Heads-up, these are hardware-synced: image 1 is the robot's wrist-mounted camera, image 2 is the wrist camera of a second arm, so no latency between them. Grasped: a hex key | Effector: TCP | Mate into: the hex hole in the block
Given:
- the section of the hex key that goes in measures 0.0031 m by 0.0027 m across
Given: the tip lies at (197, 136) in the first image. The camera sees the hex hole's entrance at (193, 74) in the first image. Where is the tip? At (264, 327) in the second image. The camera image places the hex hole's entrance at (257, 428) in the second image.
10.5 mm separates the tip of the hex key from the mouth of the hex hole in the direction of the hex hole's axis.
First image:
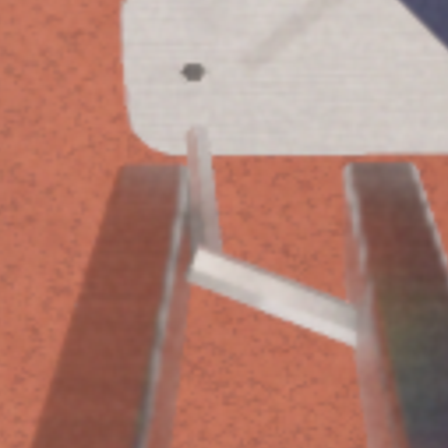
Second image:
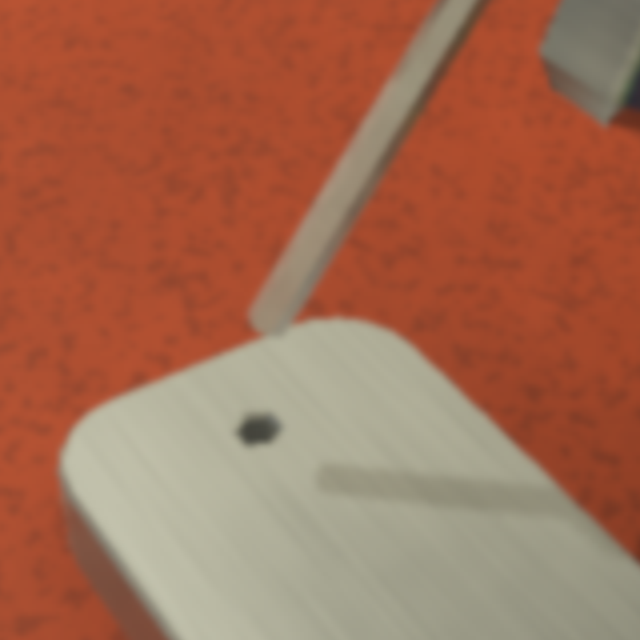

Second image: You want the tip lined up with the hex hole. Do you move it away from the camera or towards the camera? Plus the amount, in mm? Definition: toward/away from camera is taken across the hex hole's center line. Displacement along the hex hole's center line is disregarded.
away, 1 mm
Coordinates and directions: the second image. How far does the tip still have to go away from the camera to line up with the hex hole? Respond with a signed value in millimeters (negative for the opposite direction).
1
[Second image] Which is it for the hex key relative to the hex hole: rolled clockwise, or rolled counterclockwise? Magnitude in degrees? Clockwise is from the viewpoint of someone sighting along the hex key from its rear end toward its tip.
Hard to tell from this view: probably between 50° clockwise and 16° clockwise. A closer look or another angle would help.
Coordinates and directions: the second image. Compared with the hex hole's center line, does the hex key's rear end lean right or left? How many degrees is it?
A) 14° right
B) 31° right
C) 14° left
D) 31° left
B
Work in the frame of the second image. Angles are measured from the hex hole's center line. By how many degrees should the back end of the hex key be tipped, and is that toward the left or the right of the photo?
31°, toward the left.
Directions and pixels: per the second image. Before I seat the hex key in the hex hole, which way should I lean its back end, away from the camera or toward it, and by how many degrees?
Toward the camera, by 14 degrees.
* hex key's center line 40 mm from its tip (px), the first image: (207, 253)
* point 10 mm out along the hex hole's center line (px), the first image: (190, 135)
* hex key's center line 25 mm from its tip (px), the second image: (448, 26)
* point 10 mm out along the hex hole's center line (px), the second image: (253, 327)
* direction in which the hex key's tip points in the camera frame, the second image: [-0.46, 0.81, 0.36]
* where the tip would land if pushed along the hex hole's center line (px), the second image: (267, 433)
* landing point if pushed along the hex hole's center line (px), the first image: (201, 72)
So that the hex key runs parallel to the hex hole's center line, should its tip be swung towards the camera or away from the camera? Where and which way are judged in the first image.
towards
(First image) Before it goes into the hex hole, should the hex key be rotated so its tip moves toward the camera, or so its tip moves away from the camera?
It should be rotated so its tip moves toward the camera.
